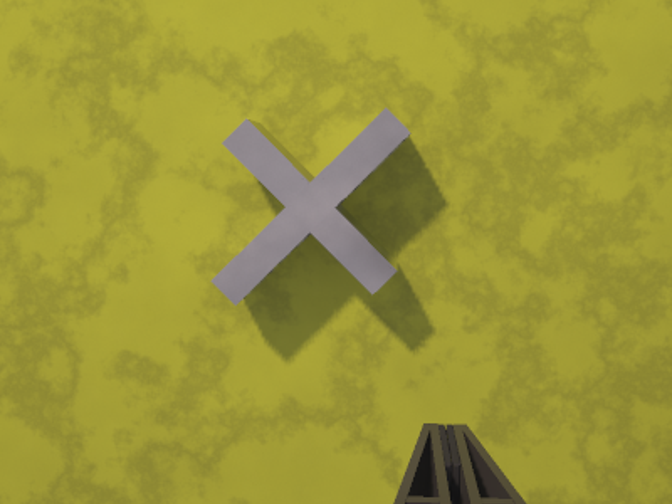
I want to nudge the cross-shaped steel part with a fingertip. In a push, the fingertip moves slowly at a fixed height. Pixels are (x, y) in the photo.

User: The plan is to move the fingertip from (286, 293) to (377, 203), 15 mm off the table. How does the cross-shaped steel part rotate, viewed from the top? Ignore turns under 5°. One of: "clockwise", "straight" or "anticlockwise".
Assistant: anticlockwise
